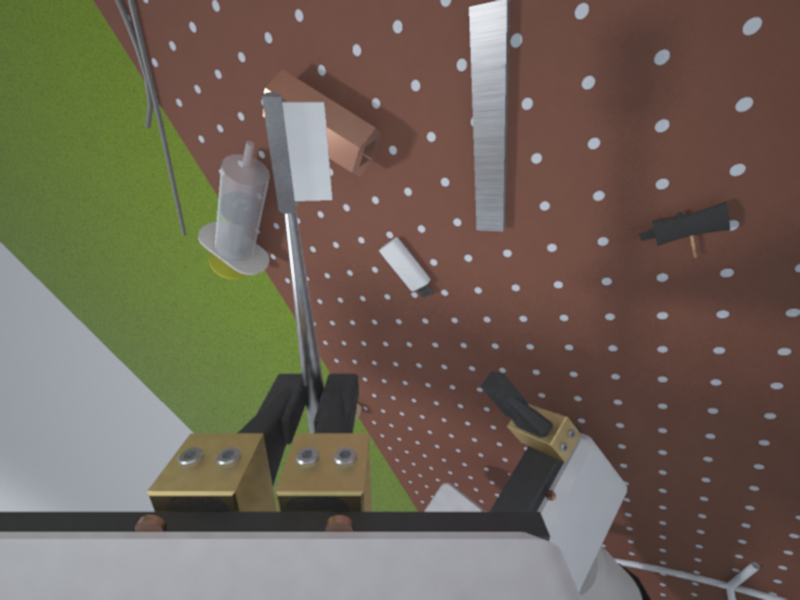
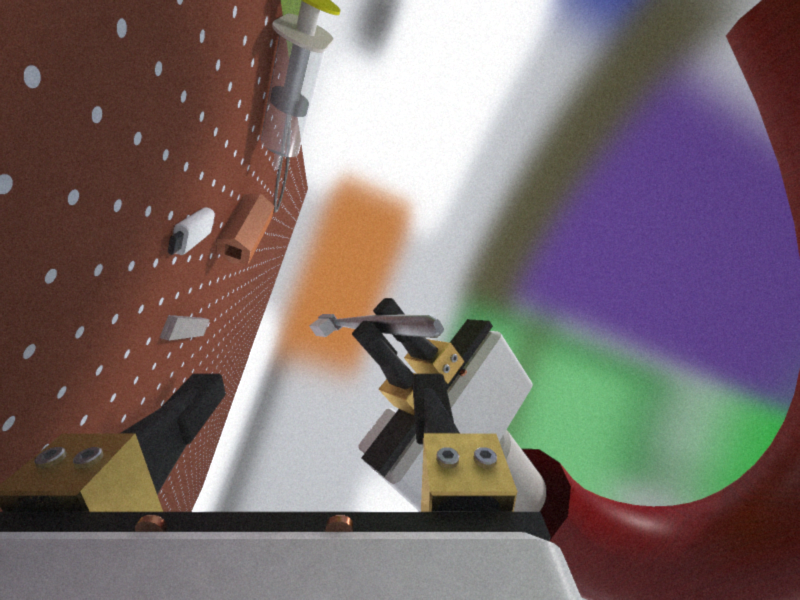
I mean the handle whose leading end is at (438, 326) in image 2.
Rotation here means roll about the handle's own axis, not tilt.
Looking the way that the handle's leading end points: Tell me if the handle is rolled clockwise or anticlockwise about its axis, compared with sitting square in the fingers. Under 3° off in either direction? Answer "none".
anticlockwise
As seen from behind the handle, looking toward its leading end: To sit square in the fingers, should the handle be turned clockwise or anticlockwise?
clockwise
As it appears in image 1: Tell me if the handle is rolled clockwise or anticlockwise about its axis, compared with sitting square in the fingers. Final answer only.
anticlockwise
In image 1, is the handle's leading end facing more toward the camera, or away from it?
away
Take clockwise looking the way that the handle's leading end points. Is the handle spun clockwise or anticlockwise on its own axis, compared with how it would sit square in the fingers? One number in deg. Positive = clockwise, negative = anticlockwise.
-9.0
